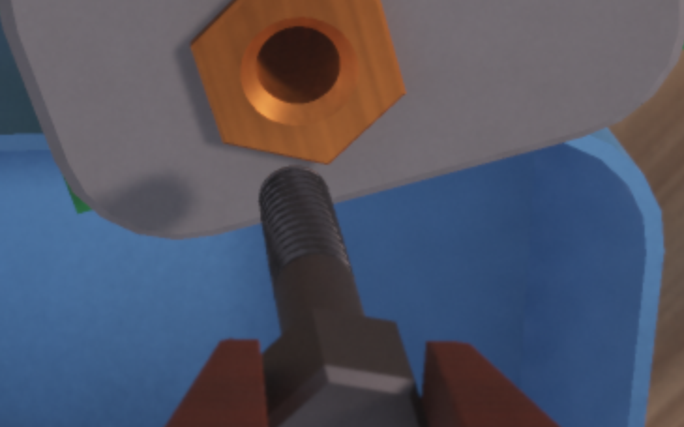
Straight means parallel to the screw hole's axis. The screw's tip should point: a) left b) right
b

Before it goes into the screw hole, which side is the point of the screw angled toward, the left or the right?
It's angled toward the left.

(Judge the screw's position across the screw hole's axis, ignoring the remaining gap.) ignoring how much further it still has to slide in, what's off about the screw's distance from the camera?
it's too far

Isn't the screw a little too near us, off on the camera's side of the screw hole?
No

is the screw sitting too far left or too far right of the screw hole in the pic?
too far left

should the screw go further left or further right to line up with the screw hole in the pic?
further right

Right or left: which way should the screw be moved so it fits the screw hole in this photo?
right
